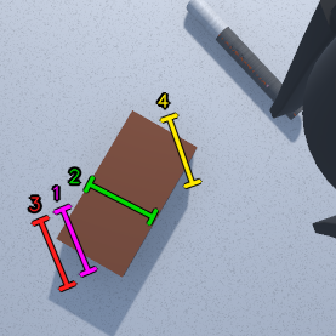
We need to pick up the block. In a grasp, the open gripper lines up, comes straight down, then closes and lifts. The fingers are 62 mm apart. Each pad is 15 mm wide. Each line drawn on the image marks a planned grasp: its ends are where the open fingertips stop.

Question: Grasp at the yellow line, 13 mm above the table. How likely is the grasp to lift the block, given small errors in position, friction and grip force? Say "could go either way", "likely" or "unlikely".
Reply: unlikely
